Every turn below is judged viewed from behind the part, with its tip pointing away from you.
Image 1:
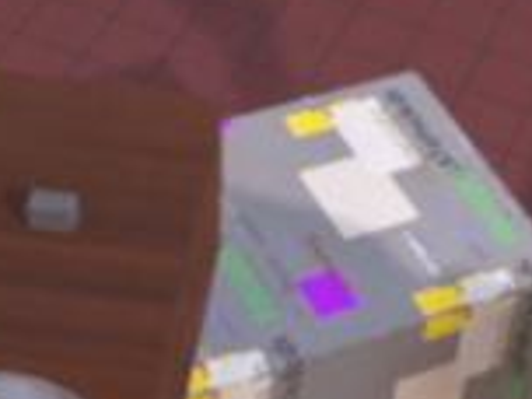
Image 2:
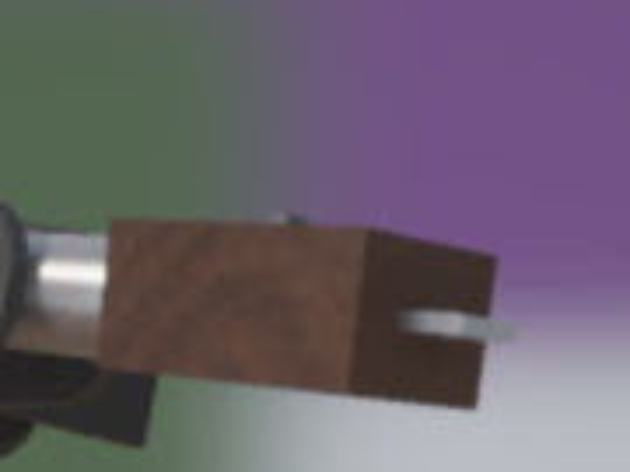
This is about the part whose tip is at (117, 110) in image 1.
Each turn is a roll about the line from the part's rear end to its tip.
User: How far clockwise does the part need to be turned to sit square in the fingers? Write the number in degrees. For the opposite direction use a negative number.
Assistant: -8

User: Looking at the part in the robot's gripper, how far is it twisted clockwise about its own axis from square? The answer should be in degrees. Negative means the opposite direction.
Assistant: 8
